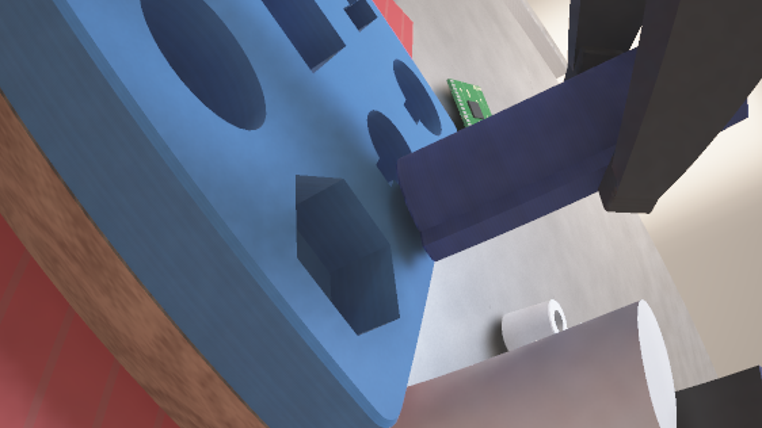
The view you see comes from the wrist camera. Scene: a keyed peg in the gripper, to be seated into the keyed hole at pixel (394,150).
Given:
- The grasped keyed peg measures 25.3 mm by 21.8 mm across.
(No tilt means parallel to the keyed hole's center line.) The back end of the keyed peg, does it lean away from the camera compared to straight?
Yes
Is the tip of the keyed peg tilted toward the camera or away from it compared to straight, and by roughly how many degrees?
Toward the camera, 8.3°
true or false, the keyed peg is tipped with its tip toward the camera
true
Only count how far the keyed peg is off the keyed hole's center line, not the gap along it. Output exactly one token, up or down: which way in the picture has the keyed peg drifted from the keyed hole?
down
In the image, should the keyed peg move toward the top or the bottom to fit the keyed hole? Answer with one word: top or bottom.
top
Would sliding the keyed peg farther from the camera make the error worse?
No
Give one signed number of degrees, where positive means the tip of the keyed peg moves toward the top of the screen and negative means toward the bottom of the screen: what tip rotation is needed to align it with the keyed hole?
-3.6
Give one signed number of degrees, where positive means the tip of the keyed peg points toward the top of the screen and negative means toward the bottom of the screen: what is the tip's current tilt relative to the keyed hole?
3.6
